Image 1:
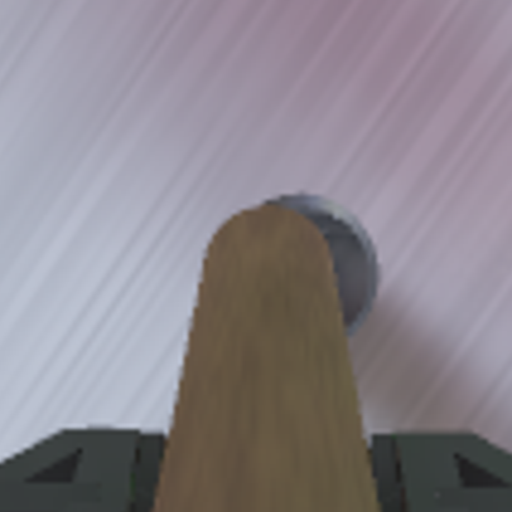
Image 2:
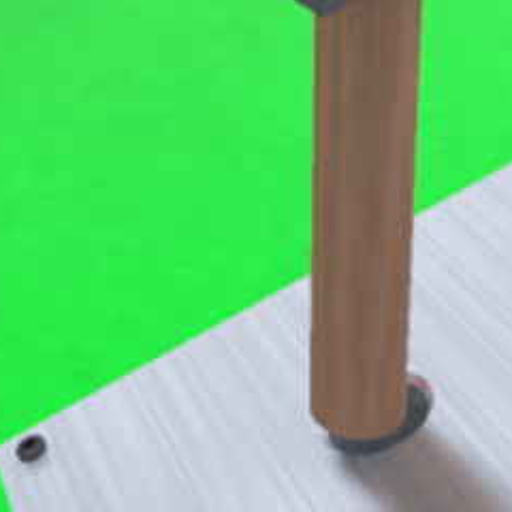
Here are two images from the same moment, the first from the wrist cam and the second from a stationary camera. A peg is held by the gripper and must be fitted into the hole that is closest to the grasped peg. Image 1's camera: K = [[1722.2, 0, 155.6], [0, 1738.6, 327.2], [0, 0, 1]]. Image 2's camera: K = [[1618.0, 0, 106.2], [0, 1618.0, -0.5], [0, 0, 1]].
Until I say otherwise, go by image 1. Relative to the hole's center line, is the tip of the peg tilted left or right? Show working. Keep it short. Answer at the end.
Tip at [267, 269]
50 mm back along its center line: [266, 410]
If it were straight, that would be at [98, 188]
The difference has a component of 154.1 px right
At about 14.17 px/mm, that's 154.1 / 14.17 = 10.9 mm
Its back end leans asin(10.9 / 50) = 13° that way, so its tip points left
Answer: Left
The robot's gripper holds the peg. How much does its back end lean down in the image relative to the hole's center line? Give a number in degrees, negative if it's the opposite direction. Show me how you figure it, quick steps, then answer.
Tip at [267, 269]
50 mm back along its center line: [266, 410]
If it were straight, that would be at [98, 188]
The difference has a component of 221.8 px down in the image
At about 14.82 px/mm, that's 221.8 / 14.82 = 15.0 mm
Its back end leans asin(15.0 / 50) = 17° that way, so its tip points up in the image
Answer: 17
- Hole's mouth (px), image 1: [296, 276]
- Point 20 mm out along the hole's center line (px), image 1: [246, 251]
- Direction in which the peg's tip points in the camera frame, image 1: [0.06, -0.22, 0.97]
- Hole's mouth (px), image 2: [374, 411]
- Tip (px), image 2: [357, 408]
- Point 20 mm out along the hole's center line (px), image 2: [319, 291]
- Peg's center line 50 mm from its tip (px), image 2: [366, 58]
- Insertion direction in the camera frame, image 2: [0.41, 0.85, 0.35]
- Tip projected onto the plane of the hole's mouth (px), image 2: [363, 423]
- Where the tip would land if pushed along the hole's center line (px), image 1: [273, 272]
